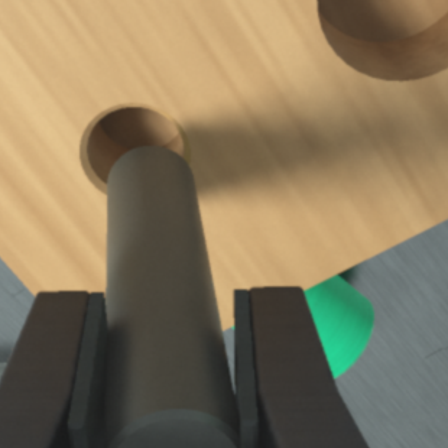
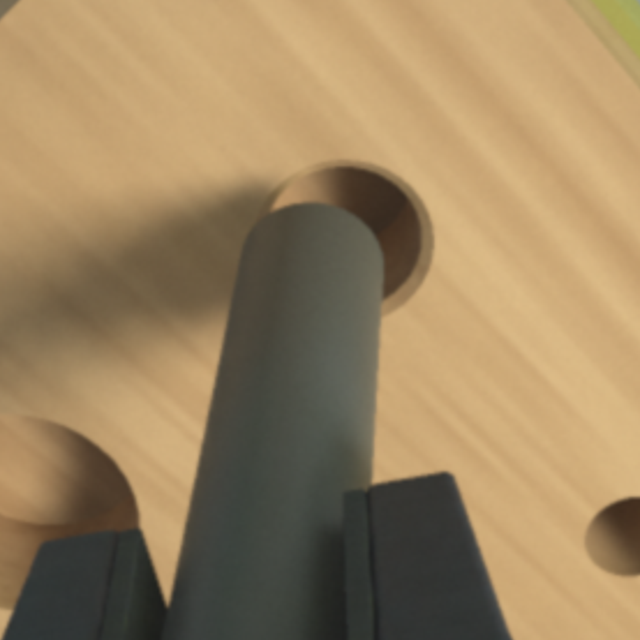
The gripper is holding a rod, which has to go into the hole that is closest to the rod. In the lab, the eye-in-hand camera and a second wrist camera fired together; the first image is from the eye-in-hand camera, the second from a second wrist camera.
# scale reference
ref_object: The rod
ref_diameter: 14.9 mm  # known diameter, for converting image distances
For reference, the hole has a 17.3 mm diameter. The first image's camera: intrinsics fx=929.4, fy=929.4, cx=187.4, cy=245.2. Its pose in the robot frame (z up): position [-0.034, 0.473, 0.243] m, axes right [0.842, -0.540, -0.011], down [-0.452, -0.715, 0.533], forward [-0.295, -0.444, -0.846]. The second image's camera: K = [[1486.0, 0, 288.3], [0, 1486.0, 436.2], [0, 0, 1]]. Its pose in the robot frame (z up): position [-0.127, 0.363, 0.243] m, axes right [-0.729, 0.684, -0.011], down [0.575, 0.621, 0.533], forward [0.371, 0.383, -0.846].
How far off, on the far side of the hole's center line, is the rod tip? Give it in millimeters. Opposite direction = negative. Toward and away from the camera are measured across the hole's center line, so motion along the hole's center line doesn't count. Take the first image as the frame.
2
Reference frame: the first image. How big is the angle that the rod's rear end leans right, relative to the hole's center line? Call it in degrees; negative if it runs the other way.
4
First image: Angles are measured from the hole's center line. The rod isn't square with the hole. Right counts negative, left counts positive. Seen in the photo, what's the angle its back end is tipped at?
-4°
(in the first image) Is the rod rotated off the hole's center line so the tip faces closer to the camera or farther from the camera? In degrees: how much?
Farther, 5°
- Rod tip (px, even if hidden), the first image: [150, 184]
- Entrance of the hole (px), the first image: [135, 154]
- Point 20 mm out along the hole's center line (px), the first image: [127, 211]
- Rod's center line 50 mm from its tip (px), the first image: [165, 351]
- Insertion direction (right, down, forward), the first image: [0.01, -0.53, 0.85]
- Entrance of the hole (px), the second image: [343, 245]
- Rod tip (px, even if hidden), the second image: [312, 263]
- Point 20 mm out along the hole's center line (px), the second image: [347, 332]
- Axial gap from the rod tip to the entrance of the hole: 7 mm
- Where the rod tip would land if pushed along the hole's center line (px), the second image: [311, 233]
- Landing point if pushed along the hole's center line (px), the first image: [152, 164]
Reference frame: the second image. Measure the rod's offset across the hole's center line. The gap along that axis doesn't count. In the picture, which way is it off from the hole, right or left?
left
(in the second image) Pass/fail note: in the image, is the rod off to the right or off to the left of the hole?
Off to the left
